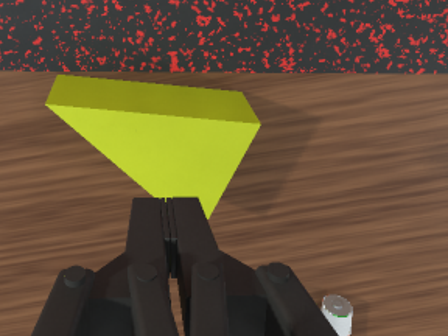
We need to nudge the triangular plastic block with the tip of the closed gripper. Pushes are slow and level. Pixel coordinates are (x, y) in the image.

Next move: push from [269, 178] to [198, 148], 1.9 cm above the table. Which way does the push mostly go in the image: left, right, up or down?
left

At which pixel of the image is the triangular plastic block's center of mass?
[166, 136]

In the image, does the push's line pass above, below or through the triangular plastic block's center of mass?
Through it

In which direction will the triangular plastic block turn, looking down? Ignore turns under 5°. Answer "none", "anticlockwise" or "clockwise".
none
